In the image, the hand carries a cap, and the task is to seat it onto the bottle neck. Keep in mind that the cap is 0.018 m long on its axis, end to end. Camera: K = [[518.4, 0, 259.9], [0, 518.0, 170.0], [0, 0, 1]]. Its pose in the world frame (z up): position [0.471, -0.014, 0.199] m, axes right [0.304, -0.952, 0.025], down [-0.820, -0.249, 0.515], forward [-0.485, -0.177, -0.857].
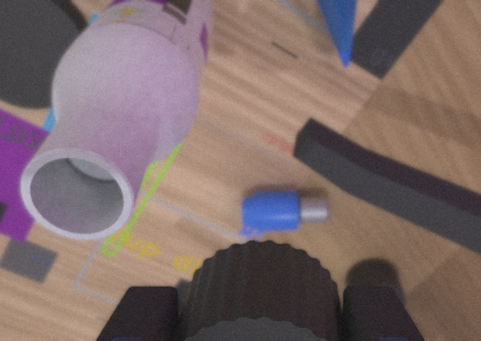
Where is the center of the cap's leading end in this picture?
(263, 304)

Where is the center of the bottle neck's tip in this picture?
(77, 197)

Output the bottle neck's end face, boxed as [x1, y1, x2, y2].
[19, 148, 133, 241]

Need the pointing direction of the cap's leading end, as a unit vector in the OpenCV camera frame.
[0.04, -0.44, 0.90]

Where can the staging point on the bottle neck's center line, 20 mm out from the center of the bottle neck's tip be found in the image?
(37, 278)

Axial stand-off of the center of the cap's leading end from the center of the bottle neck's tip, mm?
11.2 mm

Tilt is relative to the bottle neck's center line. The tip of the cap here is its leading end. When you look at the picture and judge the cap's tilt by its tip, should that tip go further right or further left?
The tip should go further left.

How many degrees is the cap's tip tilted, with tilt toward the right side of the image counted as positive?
5°

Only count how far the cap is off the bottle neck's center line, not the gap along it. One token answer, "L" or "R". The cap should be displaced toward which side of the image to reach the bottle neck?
L

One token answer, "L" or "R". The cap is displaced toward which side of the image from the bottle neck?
R

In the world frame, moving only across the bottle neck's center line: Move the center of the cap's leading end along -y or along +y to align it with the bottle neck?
+y

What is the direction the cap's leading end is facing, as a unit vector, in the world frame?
[-0.06, -0.09, -0.99]

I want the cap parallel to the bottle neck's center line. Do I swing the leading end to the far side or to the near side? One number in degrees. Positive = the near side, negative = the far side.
4

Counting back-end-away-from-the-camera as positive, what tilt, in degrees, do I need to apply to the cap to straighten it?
4 degrees

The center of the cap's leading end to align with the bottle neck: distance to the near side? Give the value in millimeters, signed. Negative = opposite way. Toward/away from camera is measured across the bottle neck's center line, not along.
6.9

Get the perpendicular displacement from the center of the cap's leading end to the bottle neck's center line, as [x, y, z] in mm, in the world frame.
[4.4, 34.6, 0.0]
